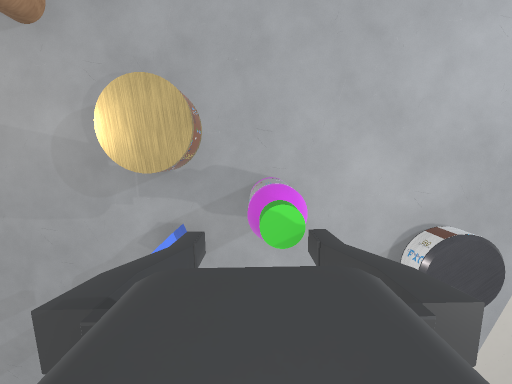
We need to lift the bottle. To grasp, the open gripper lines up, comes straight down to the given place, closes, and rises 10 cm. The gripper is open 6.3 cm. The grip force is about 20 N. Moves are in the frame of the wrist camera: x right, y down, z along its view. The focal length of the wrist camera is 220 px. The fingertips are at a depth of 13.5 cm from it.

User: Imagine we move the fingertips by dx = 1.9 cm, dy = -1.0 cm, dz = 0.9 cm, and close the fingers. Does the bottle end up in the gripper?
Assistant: Yes

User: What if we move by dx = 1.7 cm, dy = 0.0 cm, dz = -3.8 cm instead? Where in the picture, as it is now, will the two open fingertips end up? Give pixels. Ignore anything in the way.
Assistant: (223, 262) and (366, 259)

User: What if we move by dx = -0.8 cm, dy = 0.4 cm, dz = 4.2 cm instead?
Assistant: (207, 235) and (286, 233)

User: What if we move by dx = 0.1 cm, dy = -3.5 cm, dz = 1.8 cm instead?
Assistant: (213, 186) and (304, 184)

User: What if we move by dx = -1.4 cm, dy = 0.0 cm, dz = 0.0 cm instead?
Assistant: (182, 242) and (285, 240)

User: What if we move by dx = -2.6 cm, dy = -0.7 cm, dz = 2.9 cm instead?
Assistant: (178, 223) and (263, 221)

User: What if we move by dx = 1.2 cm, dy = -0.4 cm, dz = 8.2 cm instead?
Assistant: (237, 218) and (300, 217)

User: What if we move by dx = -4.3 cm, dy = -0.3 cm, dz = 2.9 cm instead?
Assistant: (156, 229) and (240, 228)

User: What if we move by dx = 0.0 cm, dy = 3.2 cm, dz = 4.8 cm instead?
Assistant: (218, 267) and (294, 266)
